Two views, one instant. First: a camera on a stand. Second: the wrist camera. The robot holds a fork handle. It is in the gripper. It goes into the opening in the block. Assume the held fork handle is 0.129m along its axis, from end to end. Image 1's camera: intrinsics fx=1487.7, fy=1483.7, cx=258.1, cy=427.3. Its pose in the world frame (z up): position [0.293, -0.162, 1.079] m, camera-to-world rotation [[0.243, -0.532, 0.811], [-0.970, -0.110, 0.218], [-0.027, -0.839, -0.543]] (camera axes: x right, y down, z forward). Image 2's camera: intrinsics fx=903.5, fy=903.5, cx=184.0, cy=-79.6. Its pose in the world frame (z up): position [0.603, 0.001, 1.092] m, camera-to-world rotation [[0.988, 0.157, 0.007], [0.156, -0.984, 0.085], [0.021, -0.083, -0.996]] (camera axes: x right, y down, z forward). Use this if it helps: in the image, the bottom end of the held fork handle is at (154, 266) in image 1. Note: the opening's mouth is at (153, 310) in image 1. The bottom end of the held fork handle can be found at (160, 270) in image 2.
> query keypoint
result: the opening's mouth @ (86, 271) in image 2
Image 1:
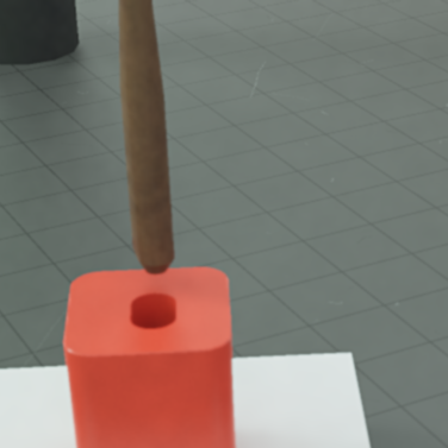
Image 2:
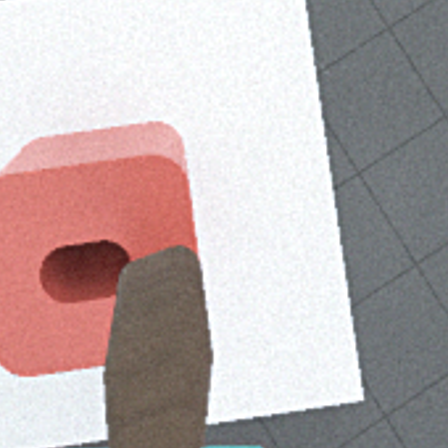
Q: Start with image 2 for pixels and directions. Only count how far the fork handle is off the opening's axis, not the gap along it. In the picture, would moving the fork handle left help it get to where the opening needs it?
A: Yes
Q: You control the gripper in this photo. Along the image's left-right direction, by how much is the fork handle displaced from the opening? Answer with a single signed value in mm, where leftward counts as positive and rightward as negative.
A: -14 mm
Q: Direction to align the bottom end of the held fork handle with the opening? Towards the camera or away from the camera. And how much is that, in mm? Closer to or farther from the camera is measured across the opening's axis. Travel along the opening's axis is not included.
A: 4 mm away
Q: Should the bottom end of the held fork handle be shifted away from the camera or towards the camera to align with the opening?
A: Away
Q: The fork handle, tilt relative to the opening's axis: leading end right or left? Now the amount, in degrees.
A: 0°
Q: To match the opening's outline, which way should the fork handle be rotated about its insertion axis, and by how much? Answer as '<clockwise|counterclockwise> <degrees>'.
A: clockwise 12
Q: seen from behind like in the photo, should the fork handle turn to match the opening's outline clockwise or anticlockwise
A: clockwise
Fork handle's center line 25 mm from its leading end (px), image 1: (147, 173)
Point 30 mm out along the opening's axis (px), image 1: (145, 197)
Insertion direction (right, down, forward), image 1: [0.03, 0.84, 0.54]
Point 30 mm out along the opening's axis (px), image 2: (70, 326)
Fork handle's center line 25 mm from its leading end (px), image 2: (159, 315)
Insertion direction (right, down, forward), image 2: [-0.02, 0.08, 1.00]
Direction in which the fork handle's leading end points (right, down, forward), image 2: [-0.02, 0.08, 1.00]
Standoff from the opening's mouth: 5 mm
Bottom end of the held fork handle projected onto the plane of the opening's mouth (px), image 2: (160, 262)
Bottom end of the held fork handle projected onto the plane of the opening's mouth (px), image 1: (155, 282)
